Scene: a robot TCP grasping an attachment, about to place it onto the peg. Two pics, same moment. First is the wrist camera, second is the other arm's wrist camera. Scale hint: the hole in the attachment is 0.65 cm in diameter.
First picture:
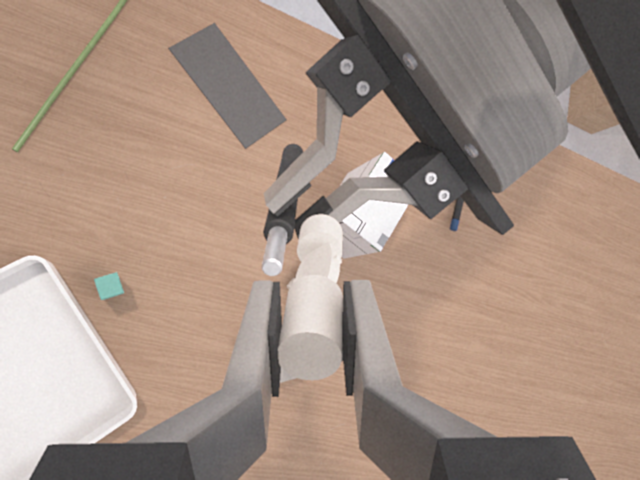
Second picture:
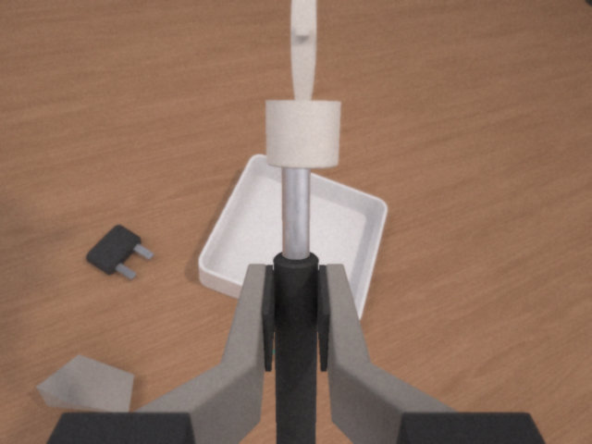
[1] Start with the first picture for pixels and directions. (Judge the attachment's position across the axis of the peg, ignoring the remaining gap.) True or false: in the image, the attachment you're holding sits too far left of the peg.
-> False

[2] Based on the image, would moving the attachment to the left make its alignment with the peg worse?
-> No

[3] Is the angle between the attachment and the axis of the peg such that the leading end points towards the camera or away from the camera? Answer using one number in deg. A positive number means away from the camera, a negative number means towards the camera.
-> -0.9

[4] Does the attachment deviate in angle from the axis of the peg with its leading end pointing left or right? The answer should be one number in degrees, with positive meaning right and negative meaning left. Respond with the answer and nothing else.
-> 2.2

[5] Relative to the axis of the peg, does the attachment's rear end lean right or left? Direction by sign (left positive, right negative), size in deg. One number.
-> 2.2

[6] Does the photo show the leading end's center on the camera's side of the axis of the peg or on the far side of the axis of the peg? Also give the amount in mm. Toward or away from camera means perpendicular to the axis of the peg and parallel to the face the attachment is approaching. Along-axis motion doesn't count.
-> 15.2 mm to the camera's side
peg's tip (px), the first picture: (271, 268)
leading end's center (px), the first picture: (321, 232)
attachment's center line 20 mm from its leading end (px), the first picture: (317, 273)
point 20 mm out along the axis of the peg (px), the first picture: (263, 310)
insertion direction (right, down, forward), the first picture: [0.01, -0.49, 0.87]
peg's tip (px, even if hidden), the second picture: (295, 160)
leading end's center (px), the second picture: (302, 164)
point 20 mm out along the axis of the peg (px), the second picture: (295, 59)
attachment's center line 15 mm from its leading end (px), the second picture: (304, 66)
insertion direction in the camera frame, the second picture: [0.00, 0.95, 0.30]
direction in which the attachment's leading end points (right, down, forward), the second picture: [-0.02, 0.97, 0.26]
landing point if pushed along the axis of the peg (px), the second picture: (302, 179)
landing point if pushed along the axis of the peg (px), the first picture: (321, 228)

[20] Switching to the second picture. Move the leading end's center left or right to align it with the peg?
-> left

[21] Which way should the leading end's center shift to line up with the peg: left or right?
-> left
